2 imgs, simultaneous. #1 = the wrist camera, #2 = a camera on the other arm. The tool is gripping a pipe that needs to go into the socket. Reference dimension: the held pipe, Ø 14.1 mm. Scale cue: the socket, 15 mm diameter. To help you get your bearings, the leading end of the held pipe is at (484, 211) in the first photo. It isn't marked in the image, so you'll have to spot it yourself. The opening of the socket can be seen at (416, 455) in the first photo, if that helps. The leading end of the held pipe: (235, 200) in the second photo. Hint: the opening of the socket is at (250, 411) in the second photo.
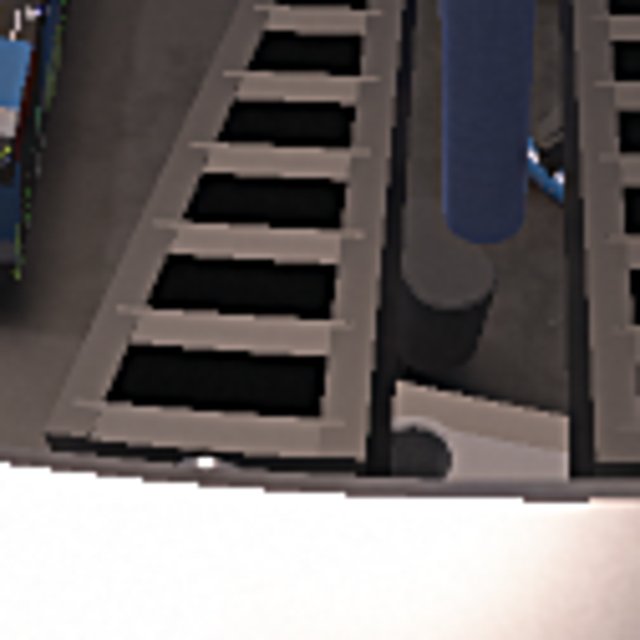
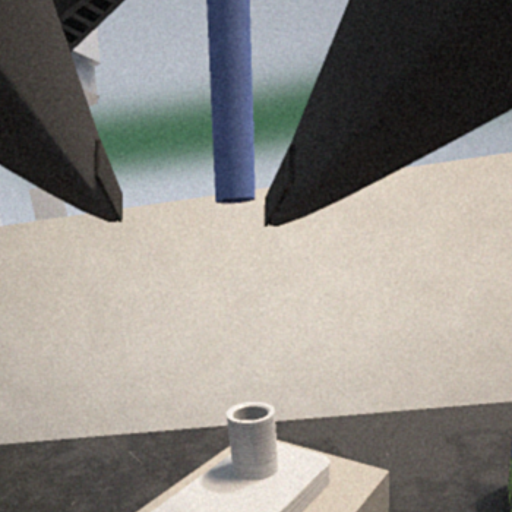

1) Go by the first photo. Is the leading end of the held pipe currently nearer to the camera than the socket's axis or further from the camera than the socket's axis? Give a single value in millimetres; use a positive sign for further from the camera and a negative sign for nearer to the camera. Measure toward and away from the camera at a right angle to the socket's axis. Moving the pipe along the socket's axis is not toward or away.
3
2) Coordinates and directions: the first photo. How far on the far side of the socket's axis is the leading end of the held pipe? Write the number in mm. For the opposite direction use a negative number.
3
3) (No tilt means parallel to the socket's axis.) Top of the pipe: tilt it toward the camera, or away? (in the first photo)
Away
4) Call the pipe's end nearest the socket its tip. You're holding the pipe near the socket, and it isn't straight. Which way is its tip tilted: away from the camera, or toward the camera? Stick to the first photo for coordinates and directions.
away
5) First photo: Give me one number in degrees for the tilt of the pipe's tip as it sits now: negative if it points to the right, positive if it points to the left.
-9°
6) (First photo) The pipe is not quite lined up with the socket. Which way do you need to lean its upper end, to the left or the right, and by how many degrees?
To the right, 9°
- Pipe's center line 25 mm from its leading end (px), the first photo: (486, 117)
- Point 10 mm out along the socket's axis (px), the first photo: (423, 432)
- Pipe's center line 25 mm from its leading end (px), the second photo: (232, 123)
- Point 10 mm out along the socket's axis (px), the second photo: (247, 389)
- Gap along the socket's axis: 82 mm
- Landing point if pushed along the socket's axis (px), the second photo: (255, 413)
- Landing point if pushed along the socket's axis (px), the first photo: (418, 445)
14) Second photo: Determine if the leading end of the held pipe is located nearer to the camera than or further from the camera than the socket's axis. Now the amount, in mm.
2 mm nearer
